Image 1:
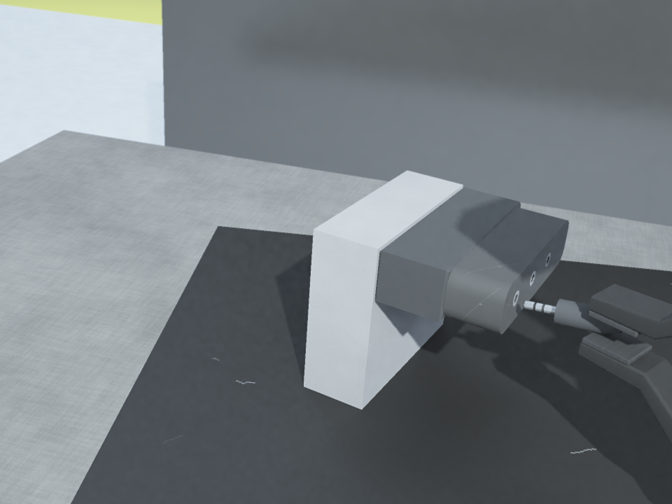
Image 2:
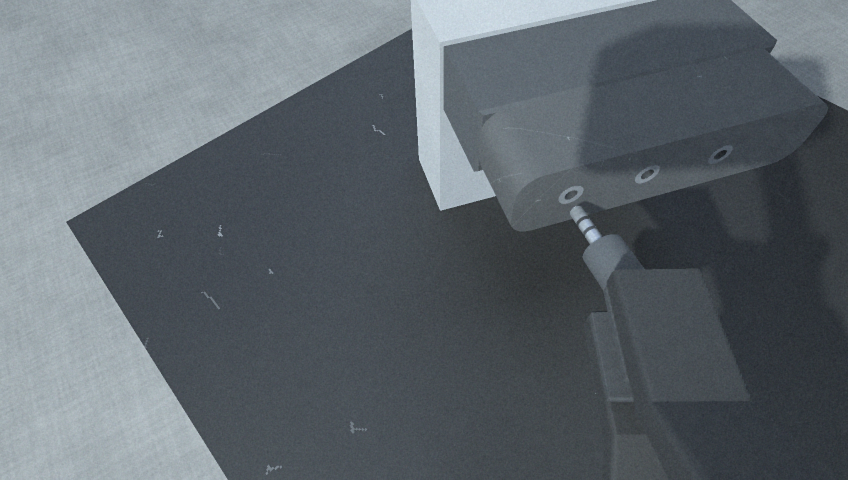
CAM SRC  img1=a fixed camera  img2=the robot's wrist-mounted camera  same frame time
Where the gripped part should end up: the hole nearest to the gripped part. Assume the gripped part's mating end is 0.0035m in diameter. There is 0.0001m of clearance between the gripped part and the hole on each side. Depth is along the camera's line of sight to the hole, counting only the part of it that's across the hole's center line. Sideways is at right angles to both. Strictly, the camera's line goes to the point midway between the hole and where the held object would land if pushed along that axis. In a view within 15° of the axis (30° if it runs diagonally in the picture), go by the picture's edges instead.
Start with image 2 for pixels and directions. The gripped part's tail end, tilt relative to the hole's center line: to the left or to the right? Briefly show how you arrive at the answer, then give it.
Tip at (575, 209)
10 mm back along its center line: (594, 237)
If it were straight, that would be at (593, 239)
The difference has a component of 2.2 px to the right
At about 4.18 px/mm, that's 2.2 / 4.18 = 0.5 mm
Its tail end leans asin(0.5 / 10) = 3° that way, so its tip points to the left
=> Right
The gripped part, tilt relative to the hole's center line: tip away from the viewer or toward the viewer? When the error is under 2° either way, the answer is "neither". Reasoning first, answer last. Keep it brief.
If it were straight, the gripped part would be seen about 61° from end-on
It's seen about 56° from end-on
Its tail end leans 61 - 56 = 5° toward the viewer, so its tip points away from the viewer
=> Away
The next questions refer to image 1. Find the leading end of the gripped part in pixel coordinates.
(524, 304)
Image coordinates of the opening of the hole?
(515, 298)
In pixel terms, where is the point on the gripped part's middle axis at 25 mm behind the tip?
(585, 317)
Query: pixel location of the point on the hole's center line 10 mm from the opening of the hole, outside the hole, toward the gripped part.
(539, 305)
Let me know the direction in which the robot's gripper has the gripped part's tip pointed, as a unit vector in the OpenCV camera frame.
[-0.87, -0.17, 0.46]
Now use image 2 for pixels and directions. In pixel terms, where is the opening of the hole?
(570, 194)
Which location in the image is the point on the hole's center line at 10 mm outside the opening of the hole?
(588, 224)
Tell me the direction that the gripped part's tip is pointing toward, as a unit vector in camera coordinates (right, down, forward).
[-0.29, -0.72, 0.63]
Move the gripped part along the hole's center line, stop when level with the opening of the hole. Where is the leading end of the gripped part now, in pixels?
(568, 198)
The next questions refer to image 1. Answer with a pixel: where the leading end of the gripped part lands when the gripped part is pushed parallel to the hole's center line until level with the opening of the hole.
(514, 301)
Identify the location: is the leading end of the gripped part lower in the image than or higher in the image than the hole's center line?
Lower
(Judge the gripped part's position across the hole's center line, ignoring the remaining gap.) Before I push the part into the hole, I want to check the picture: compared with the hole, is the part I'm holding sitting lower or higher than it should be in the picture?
lower
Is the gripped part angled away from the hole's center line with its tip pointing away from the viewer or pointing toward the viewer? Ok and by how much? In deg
Away, 3°
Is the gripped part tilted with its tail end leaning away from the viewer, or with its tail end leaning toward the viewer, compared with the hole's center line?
Toward
